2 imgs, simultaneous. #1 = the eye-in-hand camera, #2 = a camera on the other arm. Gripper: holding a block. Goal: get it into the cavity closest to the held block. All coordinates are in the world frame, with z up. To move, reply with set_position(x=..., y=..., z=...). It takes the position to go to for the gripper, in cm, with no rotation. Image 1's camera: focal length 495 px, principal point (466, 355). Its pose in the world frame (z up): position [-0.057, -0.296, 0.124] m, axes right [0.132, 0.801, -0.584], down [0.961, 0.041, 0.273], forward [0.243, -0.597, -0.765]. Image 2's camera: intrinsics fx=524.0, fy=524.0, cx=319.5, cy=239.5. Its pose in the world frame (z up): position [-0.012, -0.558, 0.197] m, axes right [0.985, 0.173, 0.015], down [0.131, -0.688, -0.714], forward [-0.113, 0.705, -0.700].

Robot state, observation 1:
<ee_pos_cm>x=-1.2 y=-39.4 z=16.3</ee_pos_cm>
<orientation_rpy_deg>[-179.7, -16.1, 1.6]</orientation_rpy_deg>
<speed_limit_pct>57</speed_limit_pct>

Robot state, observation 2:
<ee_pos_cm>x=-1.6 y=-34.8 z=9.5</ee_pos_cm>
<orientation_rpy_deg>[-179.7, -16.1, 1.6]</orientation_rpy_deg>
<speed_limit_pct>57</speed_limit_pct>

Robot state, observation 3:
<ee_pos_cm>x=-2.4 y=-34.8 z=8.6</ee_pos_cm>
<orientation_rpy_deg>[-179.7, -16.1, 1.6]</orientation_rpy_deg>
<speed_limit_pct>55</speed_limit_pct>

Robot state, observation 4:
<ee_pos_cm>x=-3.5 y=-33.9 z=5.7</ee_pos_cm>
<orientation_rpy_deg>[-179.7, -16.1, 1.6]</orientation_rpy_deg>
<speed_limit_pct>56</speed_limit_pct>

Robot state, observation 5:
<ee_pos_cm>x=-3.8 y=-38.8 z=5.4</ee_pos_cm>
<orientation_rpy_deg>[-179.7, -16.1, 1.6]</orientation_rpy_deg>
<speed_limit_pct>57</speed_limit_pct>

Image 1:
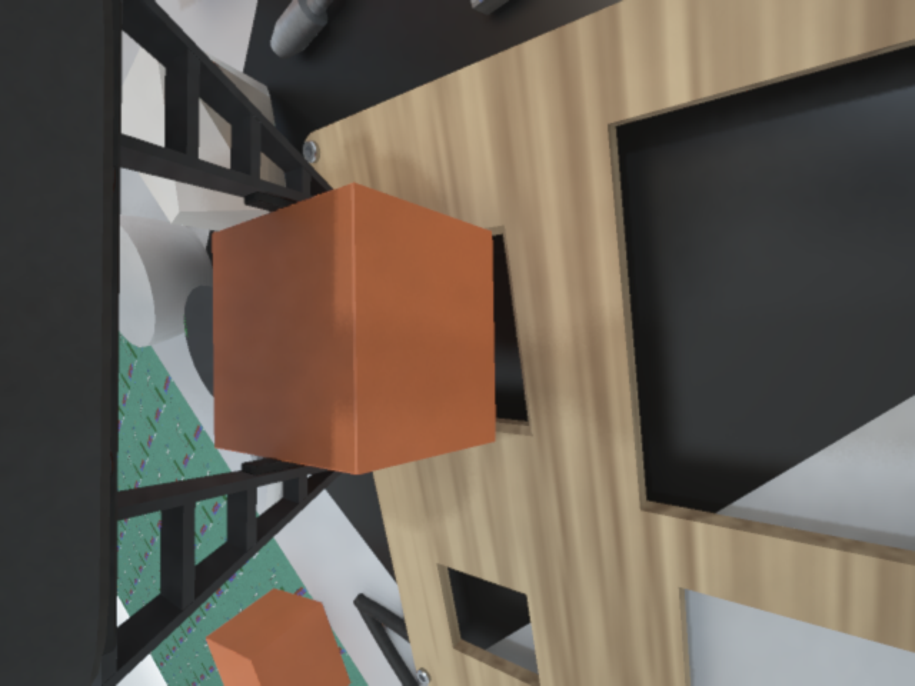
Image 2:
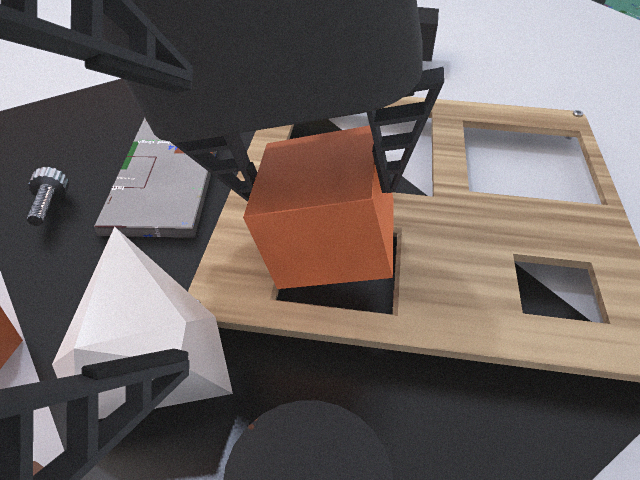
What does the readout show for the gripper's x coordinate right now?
-3.8
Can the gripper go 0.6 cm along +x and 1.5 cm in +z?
set_position(x=-3.2, y=-38.8, z=6.9)
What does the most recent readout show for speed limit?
57%
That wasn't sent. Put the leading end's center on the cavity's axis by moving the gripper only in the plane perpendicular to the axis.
set_position(x=-3.6, y=-39.0, z=5.4)
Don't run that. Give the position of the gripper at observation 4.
x=-3.5 y=-33.9 z=5.7
